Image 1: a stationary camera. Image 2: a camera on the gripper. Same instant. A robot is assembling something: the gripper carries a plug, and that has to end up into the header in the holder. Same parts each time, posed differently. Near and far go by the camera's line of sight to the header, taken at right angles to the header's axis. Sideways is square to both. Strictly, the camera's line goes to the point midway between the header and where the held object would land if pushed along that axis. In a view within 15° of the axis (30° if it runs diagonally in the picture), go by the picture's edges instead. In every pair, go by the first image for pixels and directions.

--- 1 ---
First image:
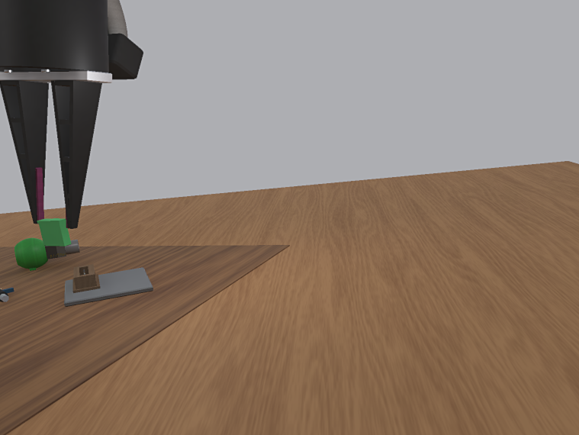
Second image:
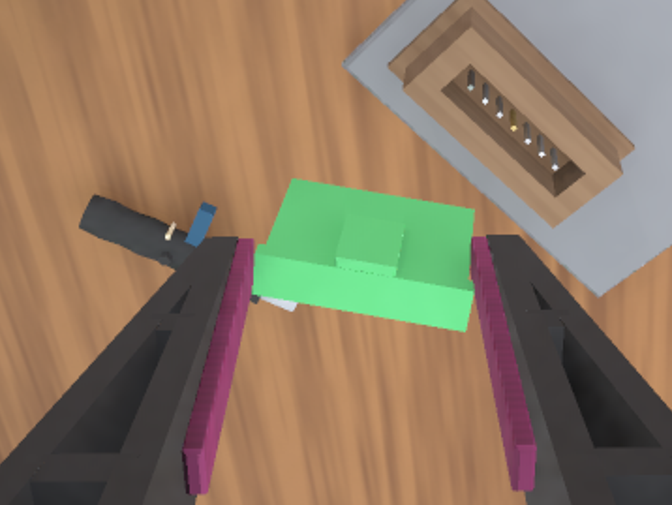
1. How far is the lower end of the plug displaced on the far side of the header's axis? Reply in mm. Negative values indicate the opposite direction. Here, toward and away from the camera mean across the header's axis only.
11.4
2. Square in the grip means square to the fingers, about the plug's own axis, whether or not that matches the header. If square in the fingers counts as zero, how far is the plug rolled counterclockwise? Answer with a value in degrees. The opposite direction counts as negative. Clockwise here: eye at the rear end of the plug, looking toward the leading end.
-7
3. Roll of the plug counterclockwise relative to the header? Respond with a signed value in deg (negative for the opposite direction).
36
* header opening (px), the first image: [83, 270]

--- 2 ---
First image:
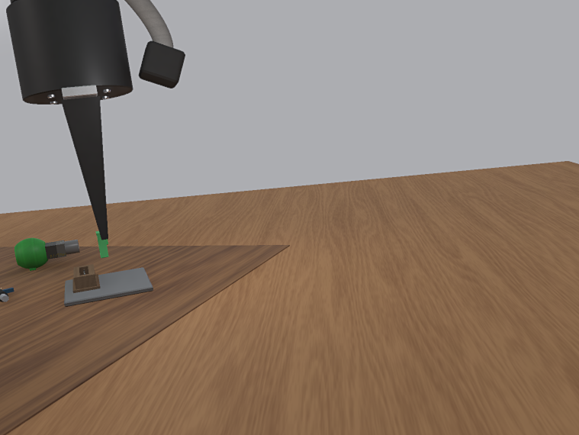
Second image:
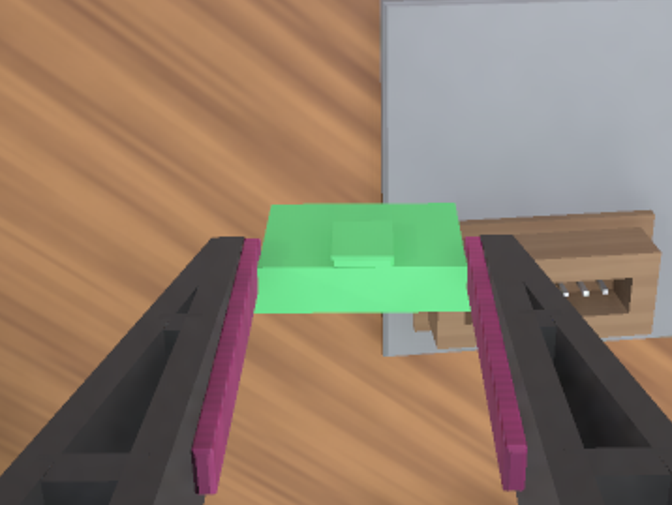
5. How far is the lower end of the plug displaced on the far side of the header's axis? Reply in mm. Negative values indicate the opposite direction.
26.6
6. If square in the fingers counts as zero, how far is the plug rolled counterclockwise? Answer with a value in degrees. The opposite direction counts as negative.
0
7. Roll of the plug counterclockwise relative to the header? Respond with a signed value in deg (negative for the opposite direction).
0
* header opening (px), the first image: [83, 270]

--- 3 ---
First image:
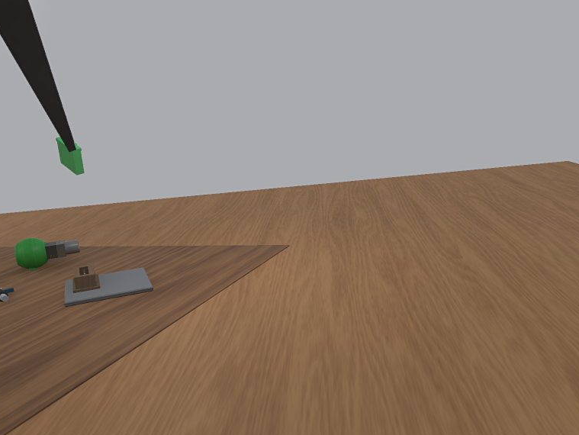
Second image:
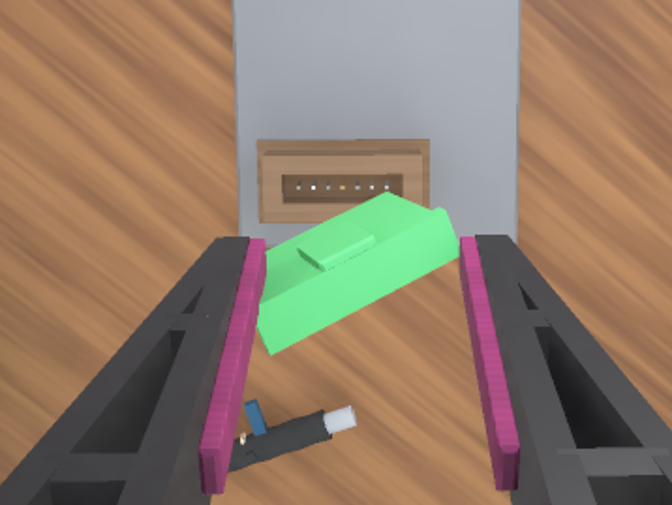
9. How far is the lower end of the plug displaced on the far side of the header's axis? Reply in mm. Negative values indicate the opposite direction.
1.5
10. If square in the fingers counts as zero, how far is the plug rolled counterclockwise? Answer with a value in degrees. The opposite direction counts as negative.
22
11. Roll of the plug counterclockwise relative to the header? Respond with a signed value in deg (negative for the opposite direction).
22
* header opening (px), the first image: [83, 270]
